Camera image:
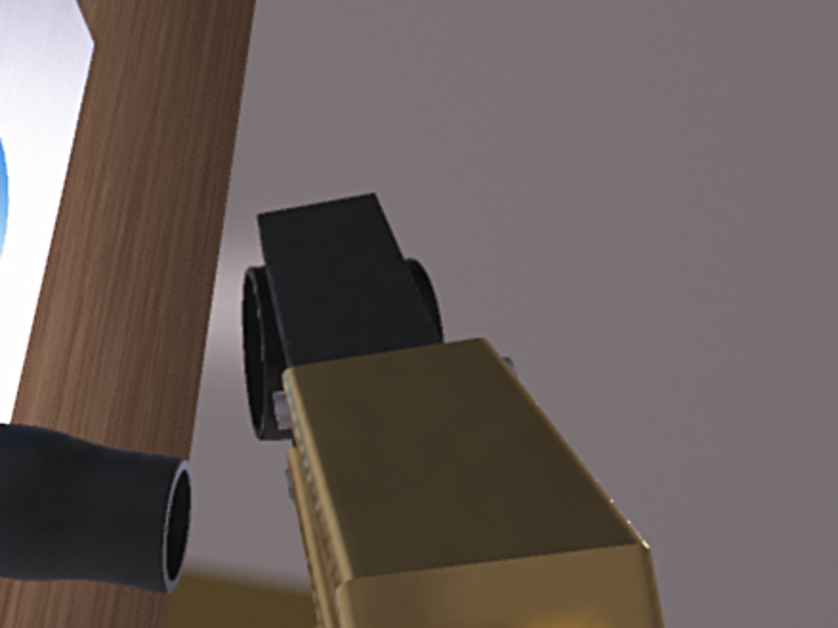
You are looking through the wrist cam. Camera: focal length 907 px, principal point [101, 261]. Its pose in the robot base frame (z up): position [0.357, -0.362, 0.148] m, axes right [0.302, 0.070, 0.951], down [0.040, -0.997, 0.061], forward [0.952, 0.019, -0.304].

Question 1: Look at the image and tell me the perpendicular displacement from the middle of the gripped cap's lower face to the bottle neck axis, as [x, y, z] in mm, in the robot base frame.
[20.4, -38.3, 0.0]
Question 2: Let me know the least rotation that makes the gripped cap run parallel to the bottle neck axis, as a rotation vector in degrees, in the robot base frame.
[7, -15, 0]
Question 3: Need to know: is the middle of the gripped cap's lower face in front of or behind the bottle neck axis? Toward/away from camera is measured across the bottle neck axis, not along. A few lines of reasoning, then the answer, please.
Leading end at [252, 353], bottle neck at [178, 524]
Gap along the axis ≈ 15.6 mm
Pushed straight on, it lands at [169, 345]
Its miss has a component of 28.6 px toward the viewer
Scale that way ≈ 1.07 px/mm
Offset = 28.6 / 1.07 = 26.7 mm
So: in front
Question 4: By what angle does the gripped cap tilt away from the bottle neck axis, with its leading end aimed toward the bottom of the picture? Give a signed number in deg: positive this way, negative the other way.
9
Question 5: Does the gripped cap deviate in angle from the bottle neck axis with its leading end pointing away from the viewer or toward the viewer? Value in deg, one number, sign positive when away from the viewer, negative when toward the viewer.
-14
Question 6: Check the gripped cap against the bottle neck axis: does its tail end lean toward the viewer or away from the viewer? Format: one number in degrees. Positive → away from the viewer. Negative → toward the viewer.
14
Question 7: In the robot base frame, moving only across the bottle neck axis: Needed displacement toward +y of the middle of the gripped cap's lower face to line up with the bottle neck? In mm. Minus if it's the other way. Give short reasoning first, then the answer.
Move toward the bottom of the picture ≈ 34.3 mm, along [-0.17, -0.99, 0.00]
Move away from the viewer ≈ 26.6 mm, along [0.99, -0.17, 0.00]
y: 34.3 × -0.99 + 26.6 × -0.17 = -38.5 mm
So: -38.5
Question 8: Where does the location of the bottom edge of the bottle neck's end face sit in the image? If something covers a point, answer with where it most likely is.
[172, 591]
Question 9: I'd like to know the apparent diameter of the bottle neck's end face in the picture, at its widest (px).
132 px
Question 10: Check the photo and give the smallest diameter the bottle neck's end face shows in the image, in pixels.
25 px
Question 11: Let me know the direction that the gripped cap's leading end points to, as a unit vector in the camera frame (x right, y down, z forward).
[-1.00, 0.05, 0.04]
